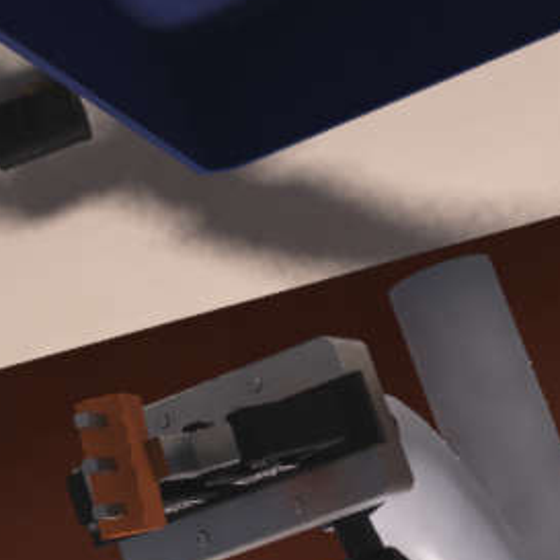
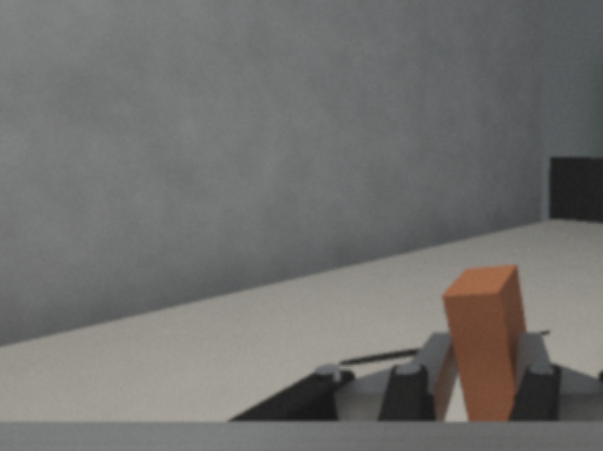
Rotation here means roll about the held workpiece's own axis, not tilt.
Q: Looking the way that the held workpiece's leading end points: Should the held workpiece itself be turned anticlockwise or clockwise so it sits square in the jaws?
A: Clockwise
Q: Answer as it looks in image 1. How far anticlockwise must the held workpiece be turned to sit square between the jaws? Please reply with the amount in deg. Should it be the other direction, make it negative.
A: 7.4
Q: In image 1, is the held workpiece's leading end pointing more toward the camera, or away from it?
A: Toward
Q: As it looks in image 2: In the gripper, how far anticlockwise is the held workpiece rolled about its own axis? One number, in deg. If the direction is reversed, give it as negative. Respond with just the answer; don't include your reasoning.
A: 7.4
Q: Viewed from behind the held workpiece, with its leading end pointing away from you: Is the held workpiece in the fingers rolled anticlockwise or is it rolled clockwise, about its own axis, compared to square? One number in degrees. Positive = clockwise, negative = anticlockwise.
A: -7.4
